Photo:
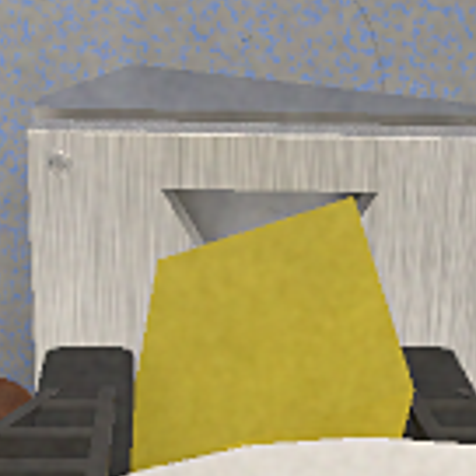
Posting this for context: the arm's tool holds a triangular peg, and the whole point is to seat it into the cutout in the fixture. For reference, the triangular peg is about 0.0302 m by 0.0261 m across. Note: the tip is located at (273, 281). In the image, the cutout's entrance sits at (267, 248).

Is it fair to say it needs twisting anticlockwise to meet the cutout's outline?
No

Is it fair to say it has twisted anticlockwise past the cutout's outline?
Yes

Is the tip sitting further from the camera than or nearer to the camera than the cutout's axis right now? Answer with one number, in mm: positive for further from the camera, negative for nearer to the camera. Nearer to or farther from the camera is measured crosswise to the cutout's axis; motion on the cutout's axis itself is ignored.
-6.4

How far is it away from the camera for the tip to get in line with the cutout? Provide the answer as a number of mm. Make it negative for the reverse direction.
6.4

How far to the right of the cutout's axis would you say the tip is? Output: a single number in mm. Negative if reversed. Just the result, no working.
0.6

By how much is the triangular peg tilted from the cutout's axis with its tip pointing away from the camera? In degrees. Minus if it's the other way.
0
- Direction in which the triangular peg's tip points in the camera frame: [0.07, -0.27, 0.96]
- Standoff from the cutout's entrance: 29.1 mm
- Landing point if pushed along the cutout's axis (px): (268, 214)
